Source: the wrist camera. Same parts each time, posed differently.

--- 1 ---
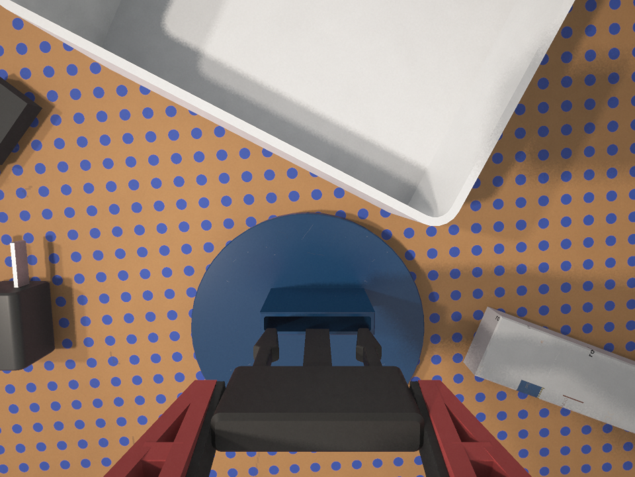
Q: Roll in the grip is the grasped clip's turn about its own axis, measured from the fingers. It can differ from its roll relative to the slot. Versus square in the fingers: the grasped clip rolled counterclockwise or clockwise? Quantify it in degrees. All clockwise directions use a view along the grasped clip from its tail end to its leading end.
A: 0.0°
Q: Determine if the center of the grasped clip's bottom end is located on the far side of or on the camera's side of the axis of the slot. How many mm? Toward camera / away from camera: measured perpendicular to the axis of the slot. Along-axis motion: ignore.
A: 0.0 mm
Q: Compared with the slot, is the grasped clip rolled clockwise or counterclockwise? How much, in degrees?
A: 0.0°
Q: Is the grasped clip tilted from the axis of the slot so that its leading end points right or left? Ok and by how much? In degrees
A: 0.0°
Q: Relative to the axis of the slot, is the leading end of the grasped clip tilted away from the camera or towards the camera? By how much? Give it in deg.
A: 0.0°
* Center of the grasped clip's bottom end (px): (317, 335)

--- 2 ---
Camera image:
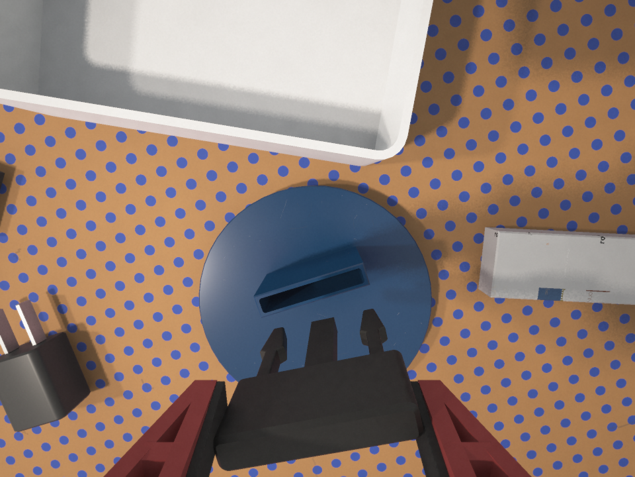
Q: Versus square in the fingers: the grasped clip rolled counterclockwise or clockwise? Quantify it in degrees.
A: Counterclockwise, 13.5°
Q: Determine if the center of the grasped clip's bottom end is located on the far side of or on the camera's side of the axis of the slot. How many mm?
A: Far side, 7.1 mm
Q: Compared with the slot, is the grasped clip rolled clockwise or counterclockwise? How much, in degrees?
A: Clockwise, 4.3°
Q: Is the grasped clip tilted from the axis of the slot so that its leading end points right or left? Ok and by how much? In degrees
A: Right, 2.0°
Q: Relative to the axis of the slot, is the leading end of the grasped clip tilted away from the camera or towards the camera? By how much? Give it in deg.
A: Towards, 3.8°
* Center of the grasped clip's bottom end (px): (324, 325)

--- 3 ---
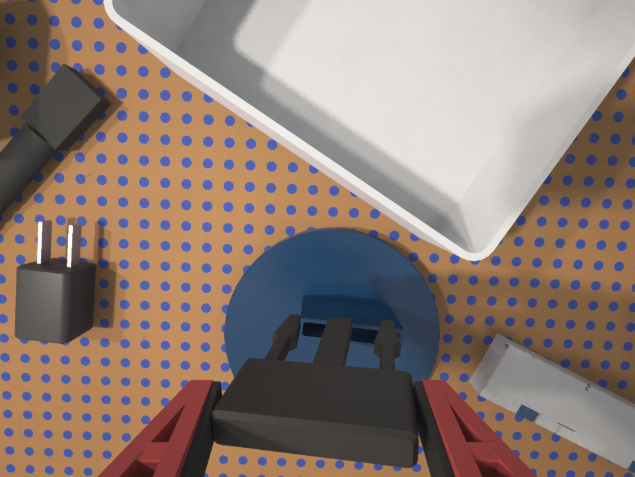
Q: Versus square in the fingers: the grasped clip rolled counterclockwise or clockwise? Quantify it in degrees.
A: Counterclockwise, 0.5°
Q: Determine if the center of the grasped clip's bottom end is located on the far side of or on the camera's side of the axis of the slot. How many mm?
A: Camera's side, 12.7 mm
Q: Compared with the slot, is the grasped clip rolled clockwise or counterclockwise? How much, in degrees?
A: Counterclockwise, 6.8°
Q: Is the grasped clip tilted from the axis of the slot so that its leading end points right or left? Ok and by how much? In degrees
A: Right, 10.9°
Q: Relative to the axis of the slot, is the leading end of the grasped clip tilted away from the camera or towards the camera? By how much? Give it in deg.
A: Towards, 4.1°
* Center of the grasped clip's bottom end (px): (340, 324)

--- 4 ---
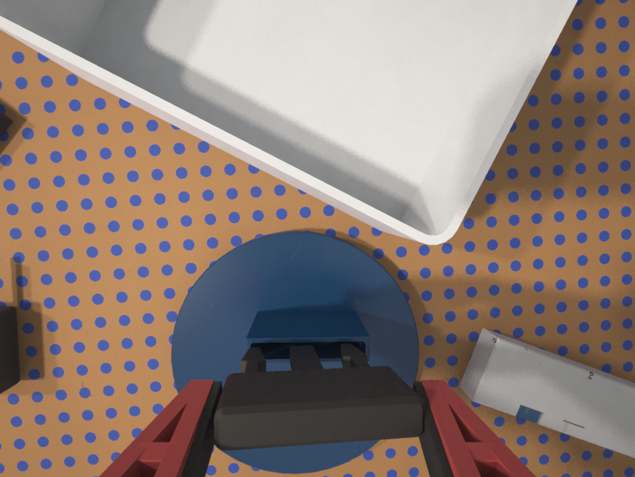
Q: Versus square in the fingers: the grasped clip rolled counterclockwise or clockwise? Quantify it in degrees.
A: Counterclockwise, 0.5°
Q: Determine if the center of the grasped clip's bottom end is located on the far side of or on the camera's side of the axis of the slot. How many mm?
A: Far side, 0.1 mm
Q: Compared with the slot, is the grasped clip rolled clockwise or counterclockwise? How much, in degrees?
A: 0.0°
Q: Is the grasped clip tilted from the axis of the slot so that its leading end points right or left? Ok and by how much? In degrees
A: Left, 5.0°
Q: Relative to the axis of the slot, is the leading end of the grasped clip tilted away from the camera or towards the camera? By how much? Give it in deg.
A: Away, 5.6°
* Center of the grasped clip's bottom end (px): (301, 352)

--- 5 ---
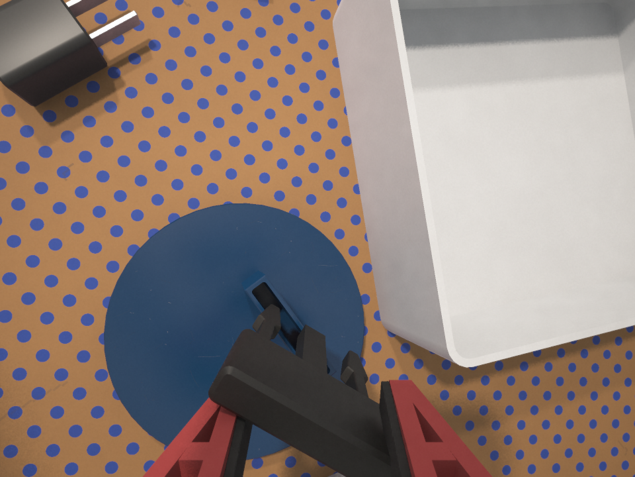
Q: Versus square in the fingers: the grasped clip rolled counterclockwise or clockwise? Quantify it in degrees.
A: Clockwise, 31.4°
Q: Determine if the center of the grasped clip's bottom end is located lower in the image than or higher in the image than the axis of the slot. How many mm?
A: Lower, 0.8 mm
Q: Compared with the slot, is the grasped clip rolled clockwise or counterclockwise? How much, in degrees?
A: Counterclockwise, 23.3°
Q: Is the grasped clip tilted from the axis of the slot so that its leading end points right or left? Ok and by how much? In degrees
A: Right, 12.2°
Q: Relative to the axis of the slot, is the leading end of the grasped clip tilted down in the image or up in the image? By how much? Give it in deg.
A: Up, 9.2°
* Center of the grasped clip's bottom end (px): (311, 335)

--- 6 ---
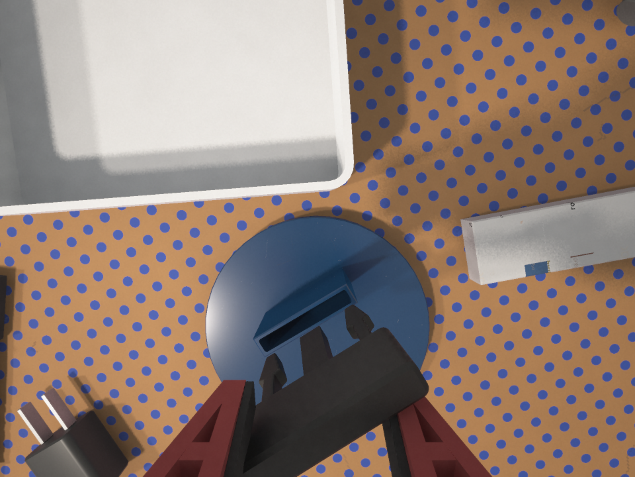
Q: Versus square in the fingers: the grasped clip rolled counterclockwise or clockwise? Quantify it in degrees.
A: Counterclockwise, 31.4°
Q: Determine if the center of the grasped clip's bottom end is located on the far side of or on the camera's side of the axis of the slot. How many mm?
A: Camera's side, 0.9 mm
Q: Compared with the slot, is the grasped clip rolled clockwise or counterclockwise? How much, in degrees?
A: Counterclockwise, 0.1°
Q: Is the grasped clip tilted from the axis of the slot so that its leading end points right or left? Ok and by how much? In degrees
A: Left, 5.3°
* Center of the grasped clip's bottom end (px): (313, 337)

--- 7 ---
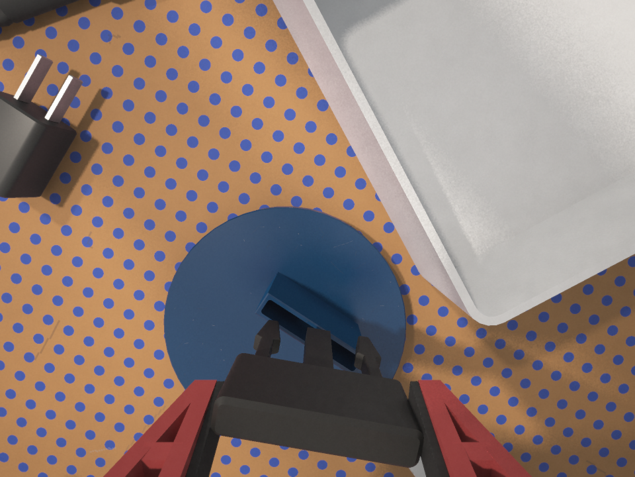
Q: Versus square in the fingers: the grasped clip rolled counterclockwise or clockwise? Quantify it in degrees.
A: Clockwise, 10.4°
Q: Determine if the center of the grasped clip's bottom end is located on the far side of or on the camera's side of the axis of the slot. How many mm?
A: Camera's side, 1.8 mm
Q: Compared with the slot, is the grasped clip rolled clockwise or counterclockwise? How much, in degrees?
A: Counterclockwise, 23.4°
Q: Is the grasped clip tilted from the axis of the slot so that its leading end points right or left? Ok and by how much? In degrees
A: 0.0°
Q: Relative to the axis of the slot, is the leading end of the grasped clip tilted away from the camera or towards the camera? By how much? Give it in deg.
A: 0.0°
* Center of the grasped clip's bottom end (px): (317, 335)

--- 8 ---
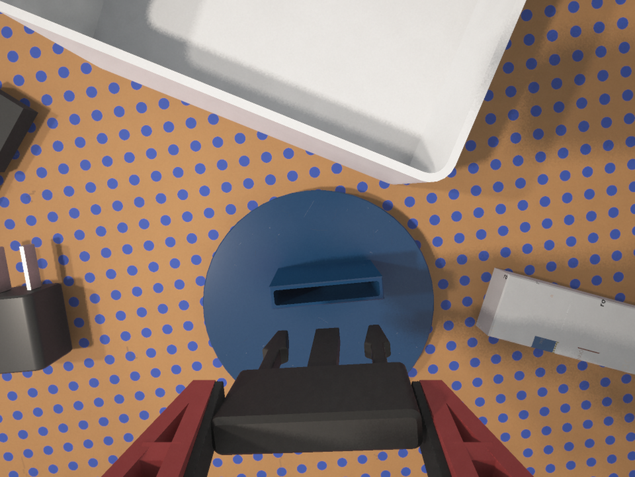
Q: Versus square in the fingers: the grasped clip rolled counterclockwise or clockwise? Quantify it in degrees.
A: Counterclockwise, 5.3°
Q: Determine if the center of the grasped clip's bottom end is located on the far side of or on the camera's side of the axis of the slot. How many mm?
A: Far side, 9.2 mm
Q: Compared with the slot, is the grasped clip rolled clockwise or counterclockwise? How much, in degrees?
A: Clockwise, 0.1°
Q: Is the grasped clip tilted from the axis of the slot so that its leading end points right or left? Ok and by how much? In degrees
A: Right, 4.6°
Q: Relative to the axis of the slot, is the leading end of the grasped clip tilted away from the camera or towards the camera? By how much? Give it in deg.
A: Towards, 0.1°
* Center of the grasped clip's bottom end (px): (328, 334)
